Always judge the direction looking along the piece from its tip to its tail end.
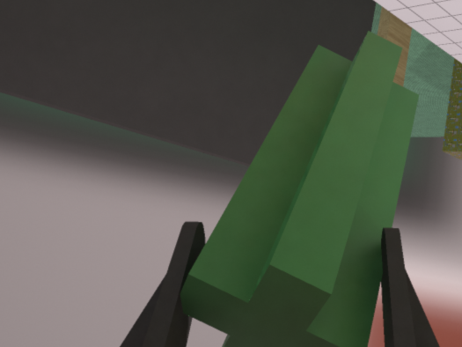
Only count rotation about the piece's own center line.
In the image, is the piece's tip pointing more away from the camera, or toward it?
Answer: away
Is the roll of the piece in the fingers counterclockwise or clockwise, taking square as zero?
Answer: counterclockwise
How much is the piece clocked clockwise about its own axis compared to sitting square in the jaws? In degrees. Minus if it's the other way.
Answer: -22
